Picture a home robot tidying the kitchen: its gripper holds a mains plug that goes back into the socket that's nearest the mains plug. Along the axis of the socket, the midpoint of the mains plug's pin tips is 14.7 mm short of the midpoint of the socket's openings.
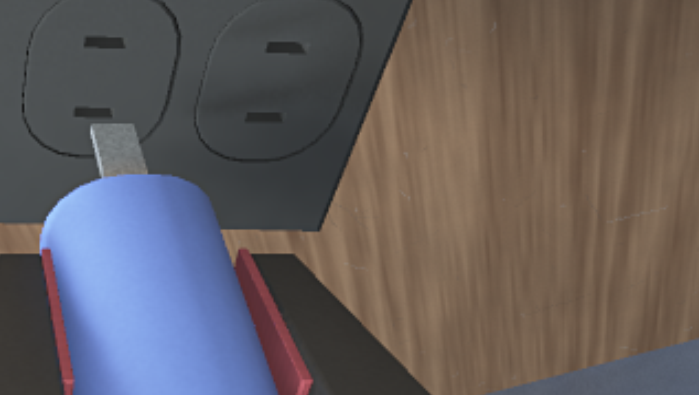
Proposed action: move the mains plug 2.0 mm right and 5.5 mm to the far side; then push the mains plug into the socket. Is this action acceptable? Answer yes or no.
No. That move goes the wrong way. Swing the mains plug's tail end 5.5 degrees to the near side, pivoting on its tip. Move the mains plug 2.0 mm right and 5.5 mm to the near side. Then slide it straight in.

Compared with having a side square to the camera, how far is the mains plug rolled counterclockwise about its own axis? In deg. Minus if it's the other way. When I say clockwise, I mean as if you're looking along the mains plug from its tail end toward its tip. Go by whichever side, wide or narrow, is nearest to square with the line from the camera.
-18.6
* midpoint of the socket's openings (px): (99, 78)
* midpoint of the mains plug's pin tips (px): (105, 159)
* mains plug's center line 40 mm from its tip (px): (155, 358)
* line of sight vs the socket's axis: 30.2 degrees
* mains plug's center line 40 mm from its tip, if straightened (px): (147, 339)
